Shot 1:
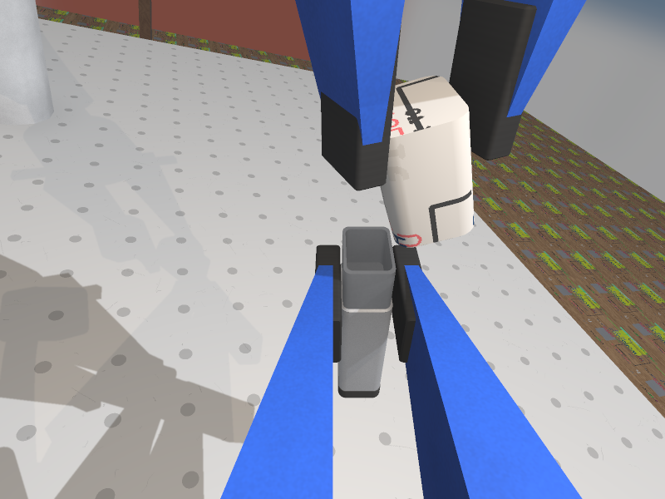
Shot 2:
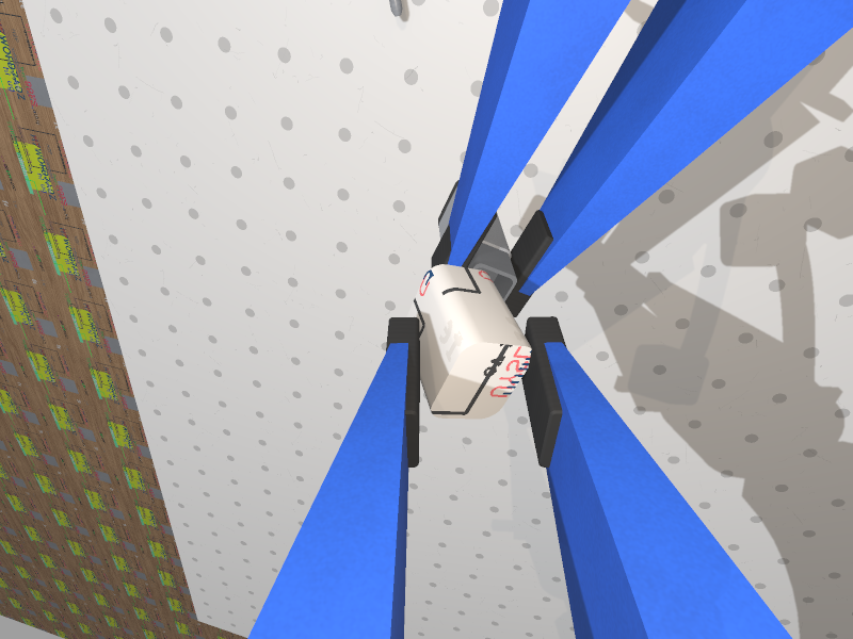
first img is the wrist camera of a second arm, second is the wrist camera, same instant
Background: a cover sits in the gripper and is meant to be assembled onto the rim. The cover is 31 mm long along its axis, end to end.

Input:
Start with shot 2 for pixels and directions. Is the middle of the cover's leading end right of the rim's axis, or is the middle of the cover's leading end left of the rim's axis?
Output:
Left
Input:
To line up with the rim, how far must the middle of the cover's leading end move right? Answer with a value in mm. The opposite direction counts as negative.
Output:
11.6
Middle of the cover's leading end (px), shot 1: [425, 211]
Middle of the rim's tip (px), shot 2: [482, 296]
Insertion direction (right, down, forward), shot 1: [0.00, 0.74, 0.68]
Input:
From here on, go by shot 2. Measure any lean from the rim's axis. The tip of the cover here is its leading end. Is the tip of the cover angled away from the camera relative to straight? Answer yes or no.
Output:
no
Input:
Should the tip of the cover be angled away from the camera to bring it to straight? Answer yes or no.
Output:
yes
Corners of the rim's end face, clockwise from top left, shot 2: [477, 261], [519, 278], [488, 328], [447, 314]
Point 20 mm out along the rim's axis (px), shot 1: [372, 194]
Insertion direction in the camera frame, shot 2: [-0.02, -0.58, 0.82]
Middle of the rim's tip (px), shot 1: [367, 248]
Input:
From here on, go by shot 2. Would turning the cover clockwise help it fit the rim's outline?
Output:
Yes.
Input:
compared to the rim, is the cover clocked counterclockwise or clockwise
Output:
counterclockwise
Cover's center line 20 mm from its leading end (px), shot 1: [416, 147]
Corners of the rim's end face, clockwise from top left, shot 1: [342, 226], [389, 226], [396, 274], [343, 274]
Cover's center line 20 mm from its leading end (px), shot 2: [467, 352]
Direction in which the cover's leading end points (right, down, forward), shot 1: [0.27, 0.72, 0.64]
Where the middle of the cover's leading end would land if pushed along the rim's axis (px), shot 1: [417, 252]
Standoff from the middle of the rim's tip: 15.5 mm
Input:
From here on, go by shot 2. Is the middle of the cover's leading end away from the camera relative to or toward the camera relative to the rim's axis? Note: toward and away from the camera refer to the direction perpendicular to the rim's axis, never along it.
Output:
Toward
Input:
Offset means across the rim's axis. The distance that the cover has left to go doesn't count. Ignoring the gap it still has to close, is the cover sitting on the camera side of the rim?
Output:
Yes
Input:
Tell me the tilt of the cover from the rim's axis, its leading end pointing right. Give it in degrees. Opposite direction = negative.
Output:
-12
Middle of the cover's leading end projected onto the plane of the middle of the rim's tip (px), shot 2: [443, 277]
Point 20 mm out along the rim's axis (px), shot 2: [490, 333]
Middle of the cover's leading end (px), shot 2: [445, 304]
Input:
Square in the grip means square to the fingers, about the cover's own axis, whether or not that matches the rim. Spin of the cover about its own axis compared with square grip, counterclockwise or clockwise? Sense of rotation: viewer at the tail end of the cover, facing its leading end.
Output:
Clockwise
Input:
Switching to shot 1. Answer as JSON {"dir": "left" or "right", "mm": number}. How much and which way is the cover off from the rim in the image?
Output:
{"dir": "right", "mm": 15.0}
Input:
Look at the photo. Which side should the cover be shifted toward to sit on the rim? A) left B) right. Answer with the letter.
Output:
A
